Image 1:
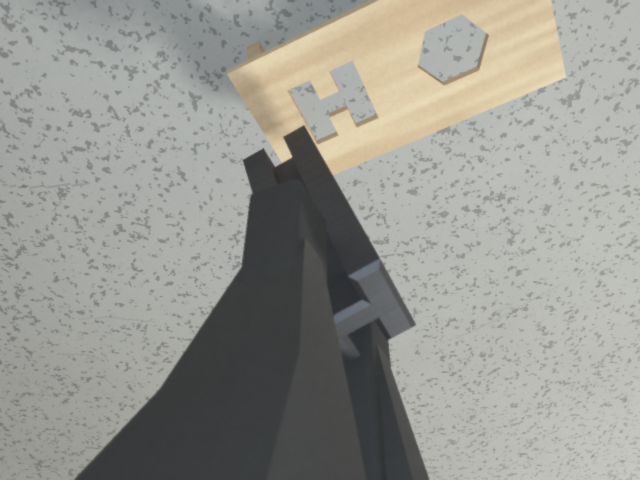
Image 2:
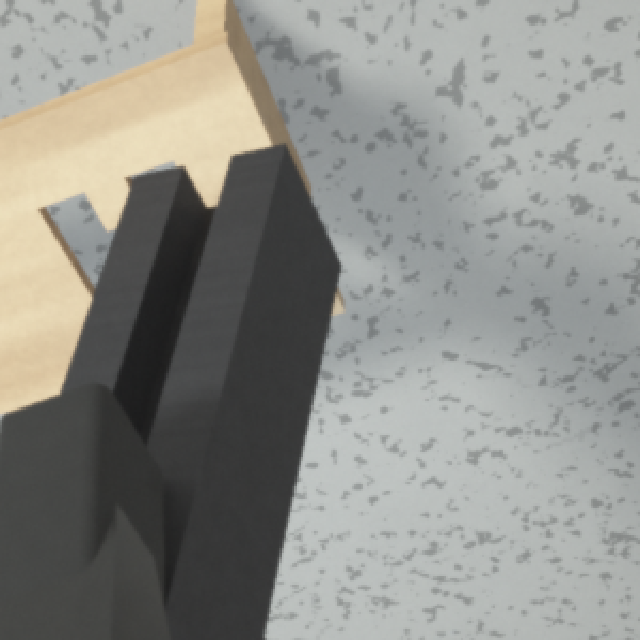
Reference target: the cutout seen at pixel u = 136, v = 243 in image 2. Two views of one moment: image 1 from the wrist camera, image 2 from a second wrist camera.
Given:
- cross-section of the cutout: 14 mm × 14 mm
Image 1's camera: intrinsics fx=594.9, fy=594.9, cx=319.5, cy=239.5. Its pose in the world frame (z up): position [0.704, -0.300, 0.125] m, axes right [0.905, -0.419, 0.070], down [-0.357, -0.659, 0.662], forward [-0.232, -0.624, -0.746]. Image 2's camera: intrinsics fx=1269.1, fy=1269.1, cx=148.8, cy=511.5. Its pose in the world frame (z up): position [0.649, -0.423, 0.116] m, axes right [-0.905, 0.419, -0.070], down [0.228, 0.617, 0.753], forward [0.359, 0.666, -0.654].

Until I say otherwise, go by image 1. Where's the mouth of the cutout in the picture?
(334, 104)

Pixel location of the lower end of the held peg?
(288, 168)

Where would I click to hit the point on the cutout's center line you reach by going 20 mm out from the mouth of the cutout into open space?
(344, 160)

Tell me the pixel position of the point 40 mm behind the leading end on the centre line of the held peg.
(340, 284)

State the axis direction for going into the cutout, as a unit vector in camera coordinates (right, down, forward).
[-0.07, -0.66, 0.75]

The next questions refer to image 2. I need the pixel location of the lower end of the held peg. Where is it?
(241, 214)

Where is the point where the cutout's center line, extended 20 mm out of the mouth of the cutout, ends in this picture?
(118, 387)

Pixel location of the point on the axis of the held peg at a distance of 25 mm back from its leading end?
(177, 448)

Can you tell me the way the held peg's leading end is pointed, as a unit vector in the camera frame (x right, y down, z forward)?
[0.23, -0.82, 0.52]

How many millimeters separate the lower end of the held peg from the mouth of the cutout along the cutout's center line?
7.9 mm

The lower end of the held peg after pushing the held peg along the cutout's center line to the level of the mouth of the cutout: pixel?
(243, 161)

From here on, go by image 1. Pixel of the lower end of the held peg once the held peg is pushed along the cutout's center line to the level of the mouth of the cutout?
(287, 146)

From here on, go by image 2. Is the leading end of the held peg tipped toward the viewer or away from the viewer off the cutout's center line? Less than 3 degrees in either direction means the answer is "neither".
toward

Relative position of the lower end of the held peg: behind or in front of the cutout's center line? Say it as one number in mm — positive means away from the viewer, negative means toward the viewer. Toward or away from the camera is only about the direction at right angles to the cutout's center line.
-9.9

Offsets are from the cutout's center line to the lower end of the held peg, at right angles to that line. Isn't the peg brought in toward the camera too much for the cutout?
Yes
